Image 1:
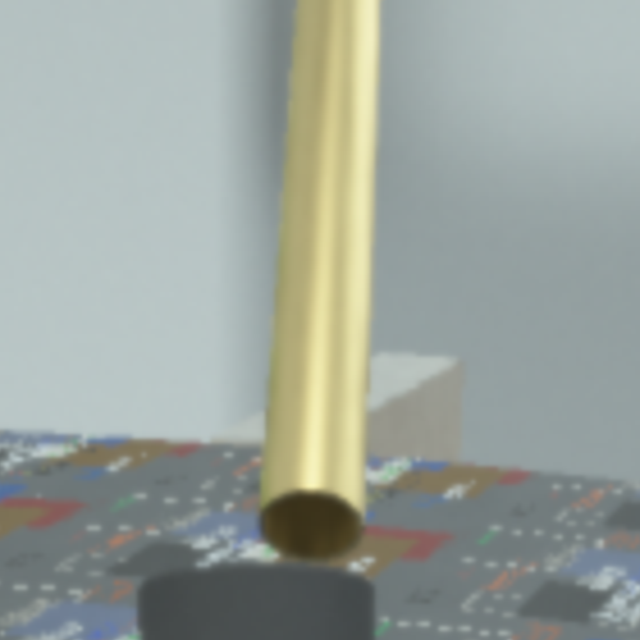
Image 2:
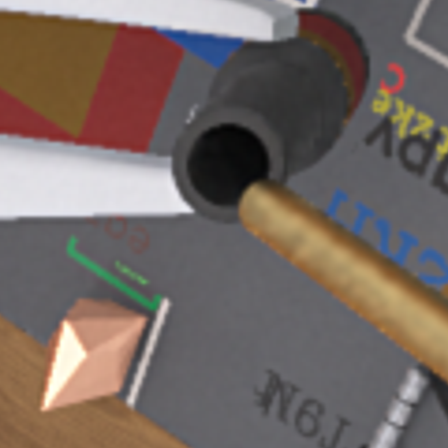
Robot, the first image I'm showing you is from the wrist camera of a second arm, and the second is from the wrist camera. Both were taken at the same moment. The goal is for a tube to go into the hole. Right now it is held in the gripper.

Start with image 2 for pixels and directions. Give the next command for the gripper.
Swing the tube's tail end 31° left and 10° up in the image, pivoting on its tip. Move the tube 4.3 mm left and 4.1 mm up in the image. Then slide it straight in.

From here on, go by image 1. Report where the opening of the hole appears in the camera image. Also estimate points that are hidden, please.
(256,581)

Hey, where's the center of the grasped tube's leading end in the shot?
(311,526)

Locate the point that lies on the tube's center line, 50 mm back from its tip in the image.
(336,44)

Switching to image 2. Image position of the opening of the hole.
(228,165)

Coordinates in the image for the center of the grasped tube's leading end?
(265,206)

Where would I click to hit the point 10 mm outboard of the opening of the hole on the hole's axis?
(212,185)

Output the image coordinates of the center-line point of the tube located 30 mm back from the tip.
(395,300)

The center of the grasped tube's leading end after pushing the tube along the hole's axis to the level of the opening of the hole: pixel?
(271,198)

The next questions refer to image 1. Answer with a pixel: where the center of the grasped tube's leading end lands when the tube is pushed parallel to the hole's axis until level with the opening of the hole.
(311,596)

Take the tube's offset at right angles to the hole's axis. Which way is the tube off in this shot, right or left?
It's off to the right.

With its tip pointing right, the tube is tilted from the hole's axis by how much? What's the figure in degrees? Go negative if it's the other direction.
-3

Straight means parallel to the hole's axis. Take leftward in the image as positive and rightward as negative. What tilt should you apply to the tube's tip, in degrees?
-3°

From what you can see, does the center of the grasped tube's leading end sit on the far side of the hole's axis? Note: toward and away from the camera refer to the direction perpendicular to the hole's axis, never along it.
Yes

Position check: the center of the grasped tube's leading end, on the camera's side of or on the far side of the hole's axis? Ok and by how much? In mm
Far side, 5.1 mm
